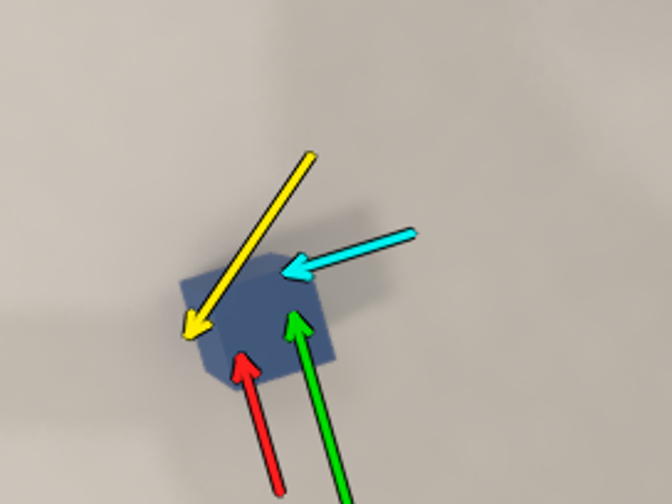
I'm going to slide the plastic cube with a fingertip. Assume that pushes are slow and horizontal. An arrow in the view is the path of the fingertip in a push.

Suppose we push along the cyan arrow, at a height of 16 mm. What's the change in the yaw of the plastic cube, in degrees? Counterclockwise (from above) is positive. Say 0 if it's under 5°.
28
